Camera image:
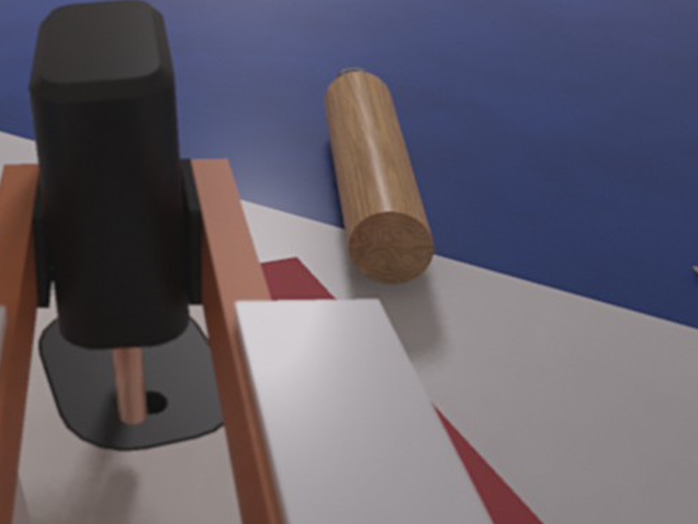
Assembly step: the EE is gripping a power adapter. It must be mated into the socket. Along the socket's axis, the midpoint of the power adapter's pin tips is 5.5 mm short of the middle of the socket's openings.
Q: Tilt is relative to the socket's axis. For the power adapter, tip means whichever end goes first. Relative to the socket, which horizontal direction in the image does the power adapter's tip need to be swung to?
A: Left
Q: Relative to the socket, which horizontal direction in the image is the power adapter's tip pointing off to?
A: Right
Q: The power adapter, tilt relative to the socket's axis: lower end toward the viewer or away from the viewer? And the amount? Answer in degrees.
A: 4.5° away
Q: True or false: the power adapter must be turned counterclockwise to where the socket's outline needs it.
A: True
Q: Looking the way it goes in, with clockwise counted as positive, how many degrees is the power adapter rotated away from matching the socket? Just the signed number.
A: +15.8
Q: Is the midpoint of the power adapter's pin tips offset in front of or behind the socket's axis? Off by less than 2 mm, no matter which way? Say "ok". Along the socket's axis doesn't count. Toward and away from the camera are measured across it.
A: in front
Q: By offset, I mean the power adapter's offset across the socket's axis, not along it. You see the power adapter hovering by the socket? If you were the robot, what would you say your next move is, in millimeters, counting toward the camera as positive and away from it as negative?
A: -8.4 mm
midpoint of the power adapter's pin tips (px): (131,371)
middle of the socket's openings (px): (133,366)
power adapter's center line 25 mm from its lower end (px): (119,243)
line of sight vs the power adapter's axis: 47.6°
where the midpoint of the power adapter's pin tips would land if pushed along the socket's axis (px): (131,399)
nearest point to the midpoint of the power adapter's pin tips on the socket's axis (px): (133,339)
